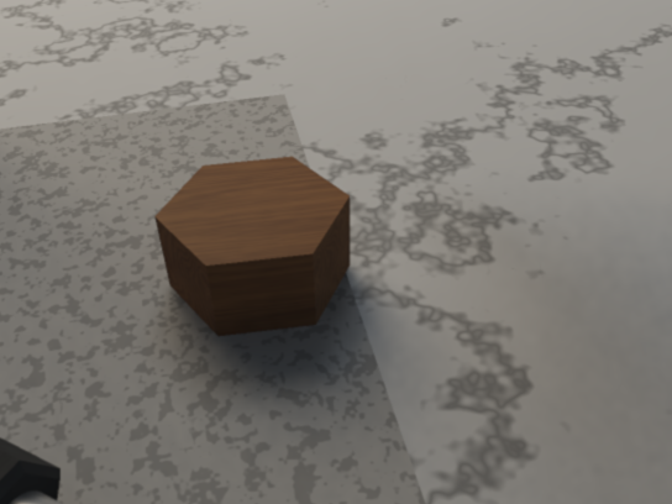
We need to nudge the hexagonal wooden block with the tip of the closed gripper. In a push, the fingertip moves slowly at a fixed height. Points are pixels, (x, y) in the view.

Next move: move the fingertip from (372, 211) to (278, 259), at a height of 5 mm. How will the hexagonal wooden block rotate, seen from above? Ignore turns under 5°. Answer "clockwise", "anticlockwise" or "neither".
neither
